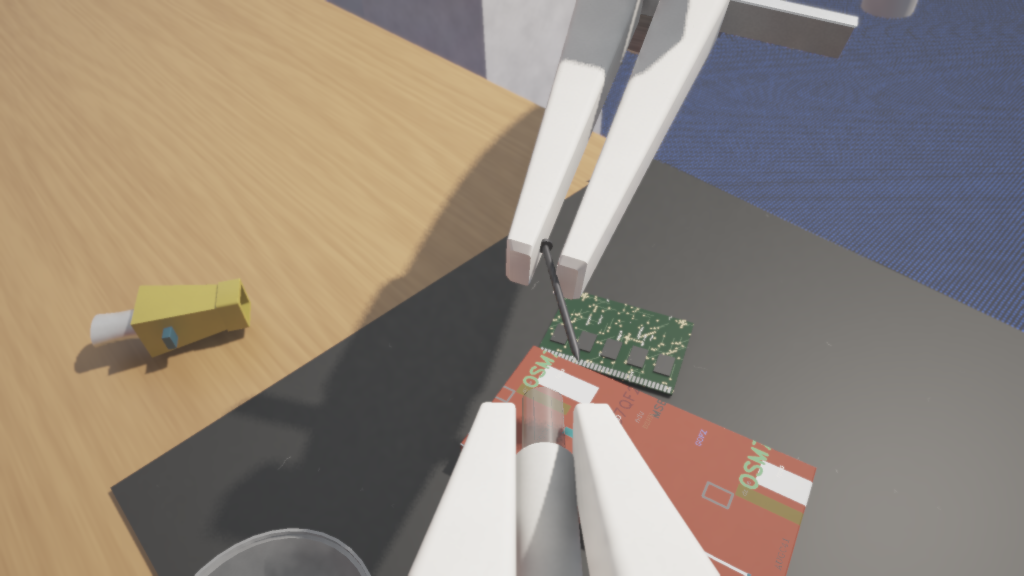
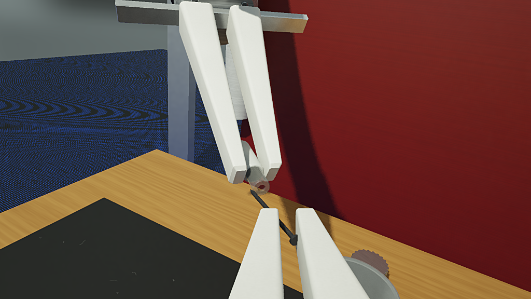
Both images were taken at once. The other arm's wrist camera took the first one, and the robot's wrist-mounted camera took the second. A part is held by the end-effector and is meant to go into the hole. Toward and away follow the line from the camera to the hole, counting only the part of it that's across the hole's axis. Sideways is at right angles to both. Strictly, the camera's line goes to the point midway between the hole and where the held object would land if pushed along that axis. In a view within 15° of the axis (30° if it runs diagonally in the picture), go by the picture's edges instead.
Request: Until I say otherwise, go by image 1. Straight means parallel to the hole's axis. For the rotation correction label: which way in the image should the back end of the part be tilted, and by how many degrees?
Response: Right, 9.4°
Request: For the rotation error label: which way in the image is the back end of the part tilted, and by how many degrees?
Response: Left, 9.4°
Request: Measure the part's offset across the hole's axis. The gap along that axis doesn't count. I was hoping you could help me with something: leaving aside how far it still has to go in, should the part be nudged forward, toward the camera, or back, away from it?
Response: back
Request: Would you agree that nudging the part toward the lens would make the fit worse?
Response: Yes
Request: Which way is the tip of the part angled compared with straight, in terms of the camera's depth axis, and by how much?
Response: Away from the camera, 3.1°
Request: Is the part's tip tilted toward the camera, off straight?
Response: No.
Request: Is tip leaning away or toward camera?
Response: away
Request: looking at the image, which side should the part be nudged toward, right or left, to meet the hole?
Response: left
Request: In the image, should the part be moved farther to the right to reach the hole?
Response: No
